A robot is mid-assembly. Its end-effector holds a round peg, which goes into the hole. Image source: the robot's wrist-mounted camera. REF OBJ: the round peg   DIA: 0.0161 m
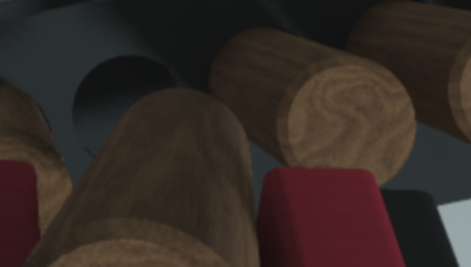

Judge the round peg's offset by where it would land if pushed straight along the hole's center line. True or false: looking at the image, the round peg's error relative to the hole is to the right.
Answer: True
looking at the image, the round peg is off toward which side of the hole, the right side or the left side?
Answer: the right side
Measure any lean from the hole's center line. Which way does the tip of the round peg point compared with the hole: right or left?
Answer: Right
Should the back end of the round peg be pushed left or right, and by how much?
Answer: Right, 10°
